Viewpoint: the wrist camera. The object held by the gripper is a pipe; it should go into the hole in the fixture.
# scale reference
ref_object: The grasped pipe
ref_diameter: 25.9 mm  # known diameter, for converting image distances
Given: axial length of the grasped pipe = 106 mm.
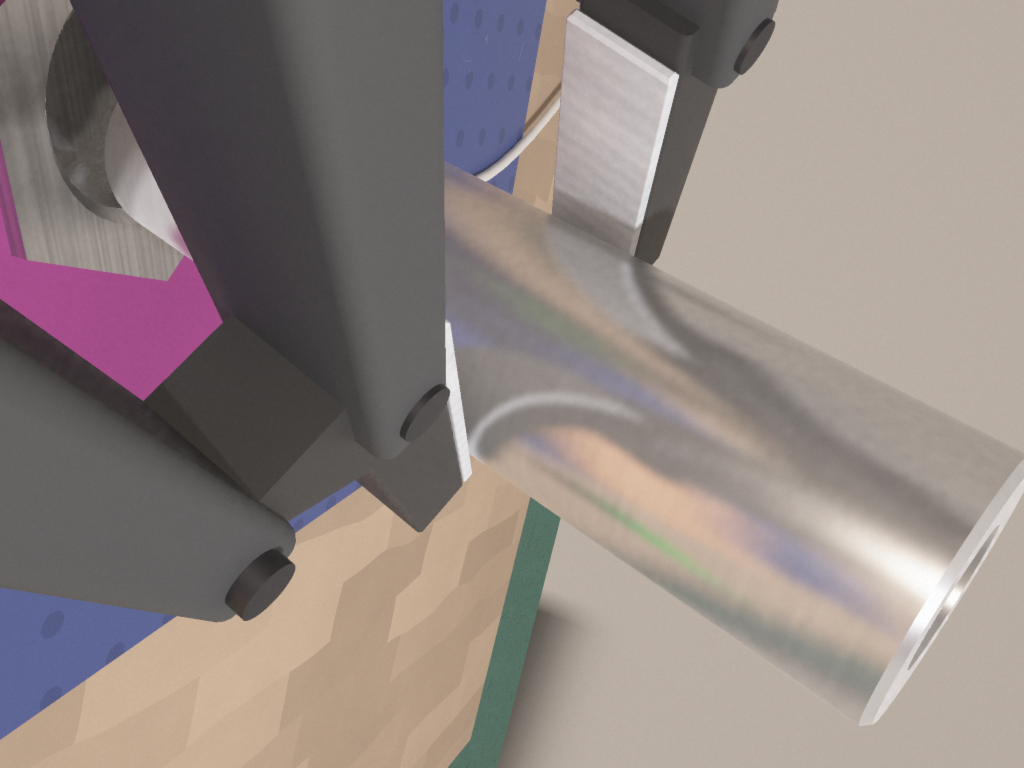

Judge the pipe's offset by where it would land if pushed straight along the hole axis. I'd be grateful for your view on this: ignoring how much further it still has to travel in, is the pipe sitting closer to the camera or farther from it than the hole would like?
farther

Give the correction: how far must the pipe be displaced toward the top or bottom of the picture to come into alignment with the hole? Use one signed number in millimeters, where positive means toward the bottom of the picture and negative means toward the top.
-3.8 mm

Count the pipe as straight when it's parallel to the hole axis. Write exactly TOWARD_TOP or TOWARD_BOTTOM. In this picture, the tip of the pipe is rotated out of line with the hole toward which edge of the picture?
TOWARD_TOP

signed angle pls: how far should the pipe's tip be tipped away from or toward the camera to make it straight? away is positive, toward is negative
-16°

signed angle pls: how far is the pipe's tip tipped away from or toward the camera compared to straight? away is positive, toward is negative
+16°
